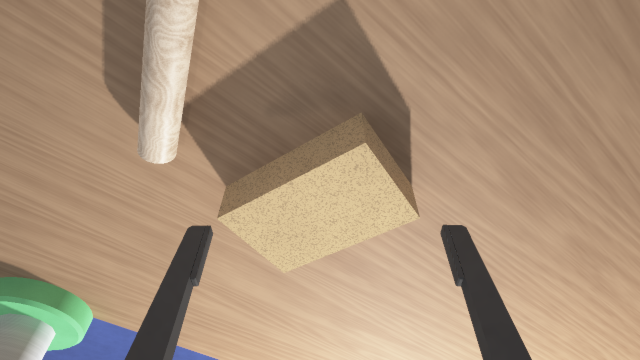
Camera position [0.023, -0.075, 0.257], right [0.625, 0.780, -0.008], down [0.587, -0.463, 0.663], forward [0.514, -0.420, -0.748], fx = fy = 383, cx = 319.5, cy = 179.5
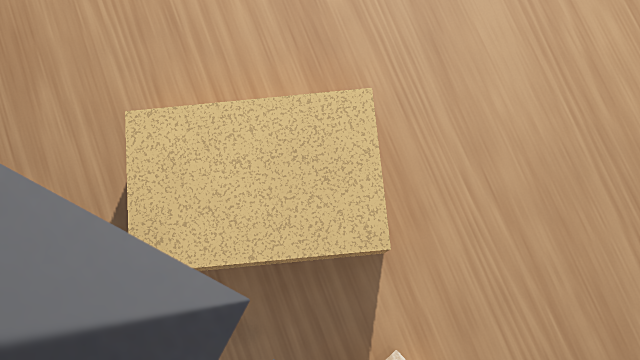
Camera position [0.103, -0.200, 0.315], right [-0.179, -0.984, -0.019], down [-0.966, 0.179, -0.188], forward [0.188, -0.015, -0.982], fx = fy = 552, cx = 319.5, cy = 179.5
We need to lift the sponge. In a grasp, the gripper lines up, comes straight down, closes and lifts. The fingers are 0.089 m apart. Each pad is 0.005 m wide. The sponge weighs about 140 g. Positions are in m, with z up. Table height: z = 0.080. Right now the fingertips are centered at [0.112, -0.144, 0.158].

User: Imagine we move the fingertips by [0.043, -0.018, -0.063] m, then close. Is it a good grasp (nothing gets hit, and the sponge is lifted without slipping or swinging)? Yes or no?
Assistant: No
